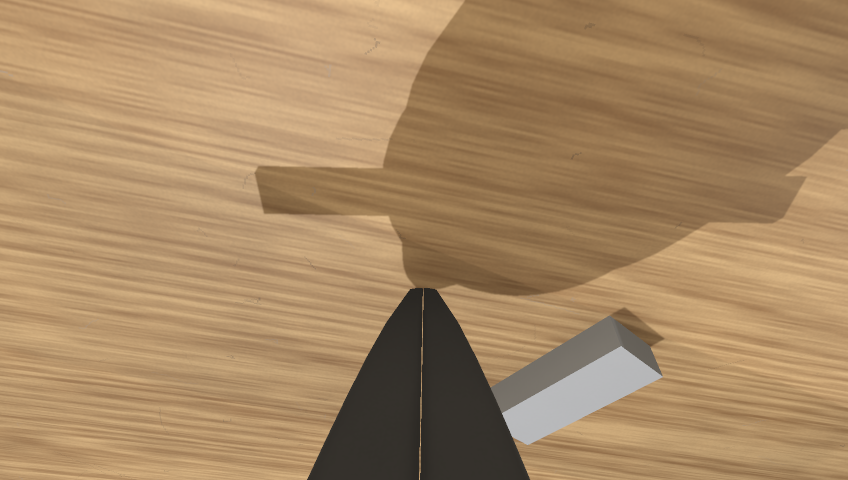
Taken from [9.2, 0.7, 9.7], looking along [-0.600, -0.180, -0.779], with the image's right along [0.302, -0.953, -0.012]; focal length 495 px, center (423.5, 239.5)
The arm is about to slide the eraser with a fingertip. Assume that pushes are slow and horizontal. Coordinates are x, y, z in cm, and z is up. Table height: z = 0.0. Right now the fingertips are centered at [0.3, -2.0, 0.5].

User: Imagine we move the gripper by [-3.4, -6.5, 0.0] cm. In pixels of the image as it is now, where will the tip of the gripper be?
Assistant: [580, 410]

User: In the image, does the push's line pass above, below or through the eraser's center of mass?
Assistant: Below it

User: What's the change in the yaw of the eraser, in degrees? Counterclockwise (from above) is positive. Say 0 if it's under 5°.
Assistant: 51
